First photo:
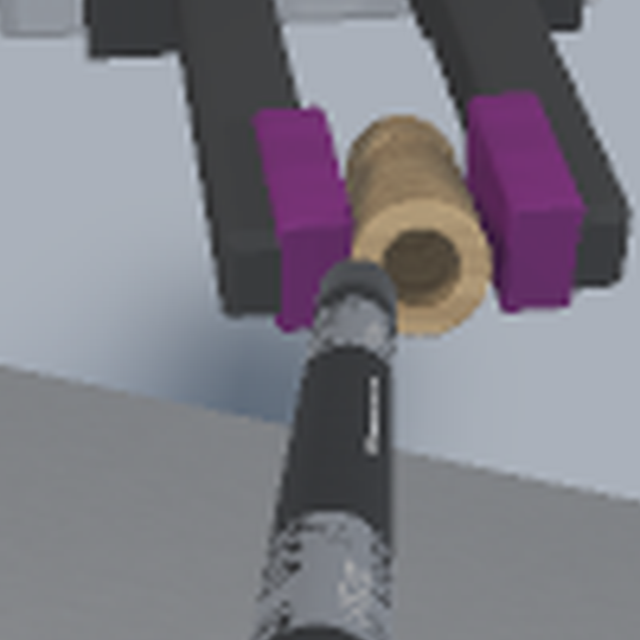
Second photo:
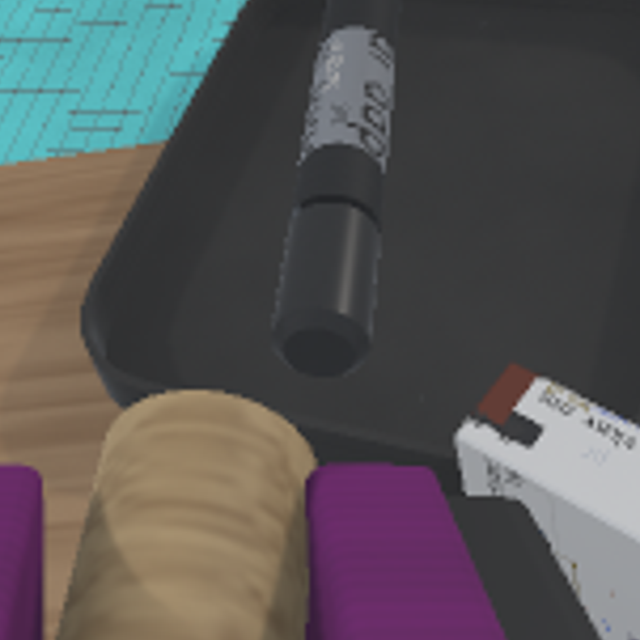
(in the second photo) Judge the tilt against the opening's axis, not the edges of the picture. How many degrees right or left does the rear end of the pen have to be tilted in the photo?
1.9° left.
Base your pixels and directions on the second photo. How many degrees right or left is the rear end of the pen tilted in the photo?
1.9° right.
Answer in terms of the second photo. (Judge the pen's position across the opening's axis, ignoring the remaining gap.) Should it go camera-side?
No.
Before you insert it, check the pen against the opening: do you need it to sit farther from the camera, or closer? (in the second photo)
Farther
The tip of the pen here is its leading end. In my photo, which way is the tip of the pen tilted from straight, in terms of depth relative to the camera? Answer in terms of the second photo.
Away from the camera
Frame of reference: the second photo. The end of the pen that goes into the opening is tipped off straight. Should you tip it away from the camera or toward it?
toward
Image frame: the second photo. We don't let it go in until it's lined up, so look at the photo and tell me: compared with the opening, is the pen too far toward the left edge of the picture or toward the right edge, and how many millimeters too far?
Toward the right edge, 6.5 mm
